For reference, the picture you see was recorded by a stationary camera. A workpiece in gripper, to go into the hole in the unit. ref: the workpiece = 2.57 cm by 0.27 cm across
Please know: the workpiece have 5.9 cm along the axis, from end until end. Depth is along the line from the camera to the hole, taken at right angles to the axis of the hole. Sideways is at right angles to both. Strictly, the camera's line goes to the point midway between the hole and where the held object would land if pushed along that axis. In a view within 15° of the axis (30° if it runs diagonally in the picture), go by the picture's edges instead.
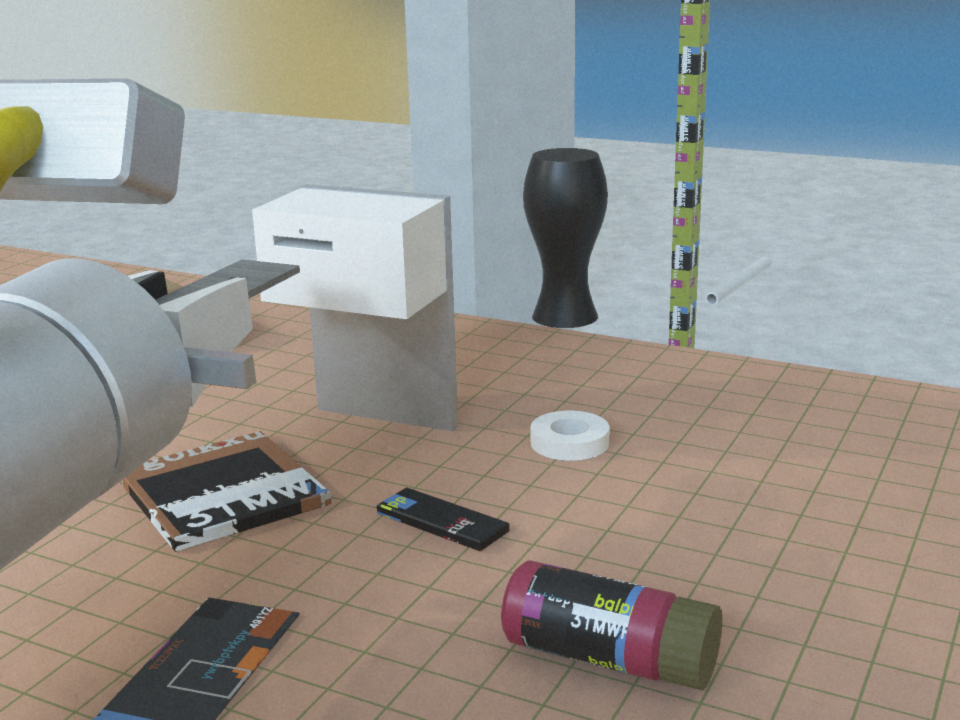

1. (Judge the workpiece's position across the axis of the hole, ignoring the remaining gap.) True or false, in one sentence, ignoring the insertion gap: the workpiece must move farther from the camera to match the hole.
True, it must move farther from the camera.
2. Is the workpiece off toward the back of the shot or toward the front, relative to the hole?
Toward the front
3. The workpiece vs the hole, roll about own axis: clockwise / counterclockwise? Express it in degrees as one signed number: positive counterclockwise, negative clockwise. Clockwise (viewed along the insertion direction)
+1
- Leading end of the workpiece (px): [271, 265]
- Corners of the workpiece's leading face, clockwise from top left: [242, 259], [299, 265], [300, 272], [242, 265]
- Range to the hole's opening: 48.7 cm
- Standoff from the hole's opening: 32 mm
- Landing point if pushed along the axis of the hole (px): [315, 242]
